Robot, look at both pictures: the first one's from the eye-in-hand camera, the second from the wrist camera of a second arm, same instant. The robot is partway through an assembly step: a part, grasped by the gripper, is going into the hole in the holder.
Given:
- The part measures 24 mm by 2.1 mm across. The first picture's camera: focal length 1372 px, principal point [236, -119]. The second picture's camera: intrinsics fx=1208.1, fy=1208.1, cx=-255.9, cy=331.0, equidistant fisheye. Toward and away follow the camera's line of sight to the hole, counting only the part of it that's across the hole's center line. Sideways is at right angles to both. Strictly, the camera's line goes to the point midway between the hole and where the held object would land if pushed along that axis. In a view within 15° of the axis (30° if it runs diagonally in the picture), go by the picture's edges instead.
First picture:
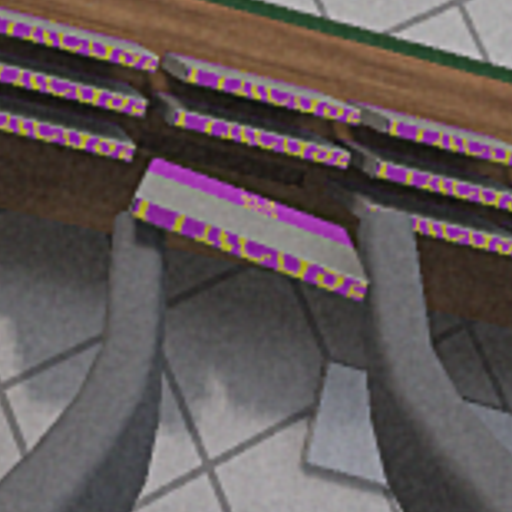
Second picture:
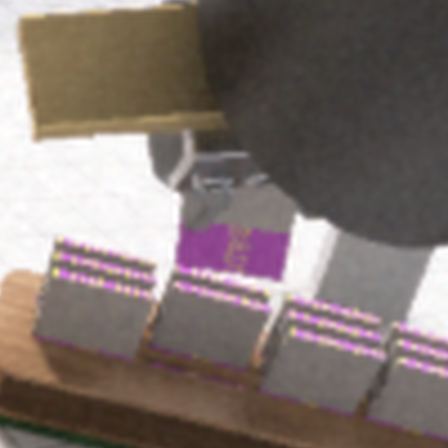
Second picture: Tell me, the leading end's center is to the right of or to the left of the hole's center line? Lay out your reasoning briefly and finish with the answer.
Leading end at [228, 271], hole at [196, 372]
Gap along the axis ≈ 31.5 mm
Pushed straight in, it lands at [184, 371]
Its miss has a component of 11.5 px to the left
Scale that way ≈ 4.29 px/mm
Offset = 11.5 / 4.29 = 2.7 mm
So: Left
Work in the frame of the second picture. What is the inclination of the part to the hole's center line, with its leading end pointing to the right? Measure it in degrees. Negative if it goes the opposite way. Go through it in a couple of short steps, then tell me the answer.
Leading end at [228, 271]
20 mm back along its center line: [240, 196]
If it were straight, that would be at [258, 199]
The difference has a component of 18.5 px to the left
At about 4.91 px/mm, that's 18.5 / 4.91 = 3.8 mm
Its back end leans asin(3.8 / 20) = 11° that way, so its leading end points to the right
So: 11
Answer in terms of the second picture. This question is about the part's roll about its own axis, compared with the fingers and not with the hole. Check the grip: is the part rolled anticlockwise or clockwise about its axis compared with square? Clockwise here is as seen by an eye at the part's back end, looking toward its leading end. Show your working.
Across its leading end, its midline runs from [173, 263] to [283, 280]
Square in the fingers, that would run from [174, 276] to [280, 267]
So it's rolled about 20° clockwise
So: Clockwise
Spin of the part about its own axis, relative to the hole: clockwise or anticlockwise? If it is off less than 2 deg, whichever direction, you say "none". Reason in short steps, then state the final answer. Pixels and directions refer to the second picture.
Across its leading end, its midline runs from [173, 263] to [283, 280]
Matched to the hole, that would run from [173, 266] to [283, 277]
So it's rolled about 5° clockwise
So: Clockwise
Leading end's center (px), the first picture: [246, 201]
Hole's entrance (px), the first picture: [222, 159]
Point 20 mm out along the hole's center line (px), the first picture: [251, 184]
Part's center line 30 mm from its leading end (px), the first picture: [248, 245]
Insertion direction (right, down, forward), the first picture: [-0.19, 0.04, 0.98]
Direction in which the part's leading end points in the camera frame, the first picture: [0.00, 0.09, 1.00]
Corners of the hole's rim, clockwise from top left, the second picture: [146, 356], [245, 381], [245, 389], [146, 364]
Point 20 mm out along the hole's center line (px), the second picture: [224, 311]
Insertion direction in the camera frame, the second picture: [-0.05, 0.69, 0.72]
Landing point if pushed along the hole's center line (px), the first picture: [201, 159]
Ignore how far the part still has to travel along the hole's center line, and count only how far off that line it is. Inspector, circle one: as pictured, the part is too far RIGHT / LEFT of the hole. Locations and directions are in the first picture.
Left
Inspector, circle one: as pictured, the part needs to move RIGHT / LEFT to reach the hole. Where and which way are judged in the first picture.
Right
